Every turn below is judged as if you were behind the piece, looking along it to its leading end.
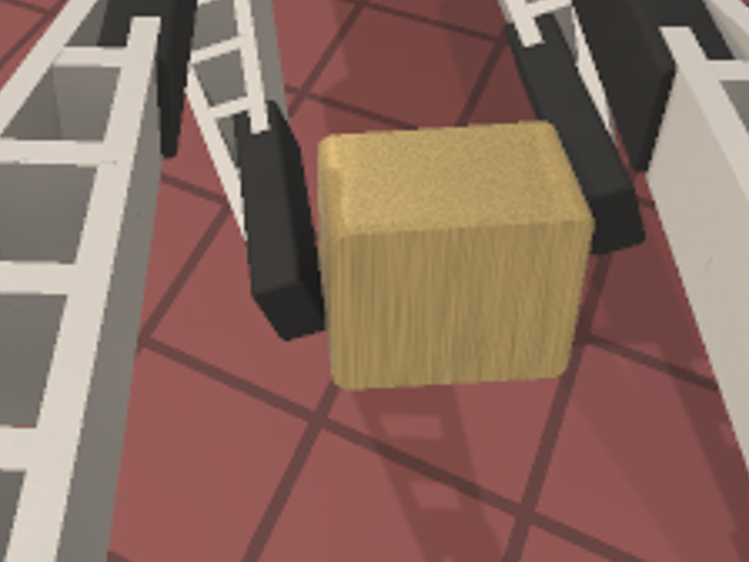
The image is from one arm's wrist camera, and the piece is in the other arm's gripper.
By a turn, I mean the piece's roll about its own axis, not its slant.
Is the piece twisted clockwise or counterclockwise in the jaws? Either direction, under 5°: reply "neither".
Counterclockwise
